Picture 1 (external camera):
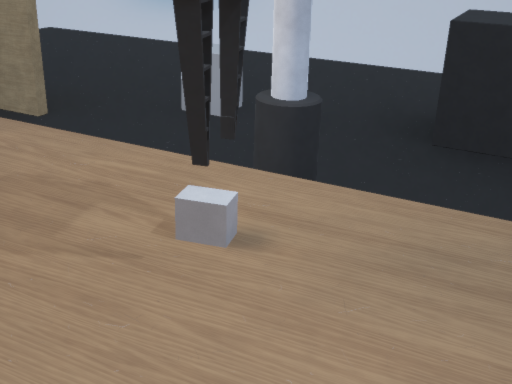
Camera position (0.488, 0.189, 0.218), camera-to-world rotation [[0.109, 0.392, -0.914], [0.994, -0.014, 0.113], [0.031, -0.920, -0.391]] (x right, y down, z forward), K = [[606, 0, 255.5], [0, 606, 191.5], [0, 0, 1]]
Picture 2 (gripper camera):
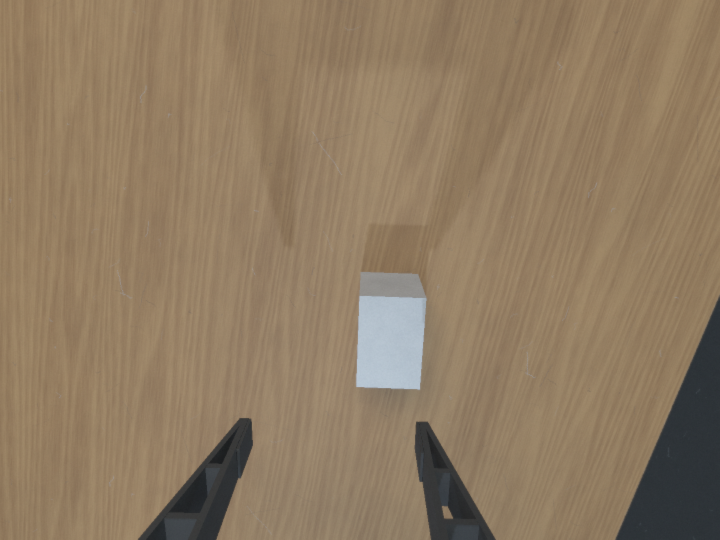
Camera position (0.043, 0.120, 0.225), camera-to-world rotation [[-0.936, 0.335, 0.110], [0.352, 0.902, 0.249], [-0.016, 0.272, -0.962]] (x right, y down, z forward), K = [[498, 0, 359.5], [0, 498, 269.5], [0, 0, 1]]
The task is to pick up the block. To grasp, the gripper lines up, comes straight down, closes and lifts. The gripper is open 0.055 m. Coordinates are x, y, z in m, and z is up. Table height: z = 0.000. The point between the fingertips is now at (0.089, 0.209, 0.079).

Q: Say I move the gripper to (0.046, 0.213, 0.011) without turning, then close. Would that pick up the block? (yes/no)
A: no
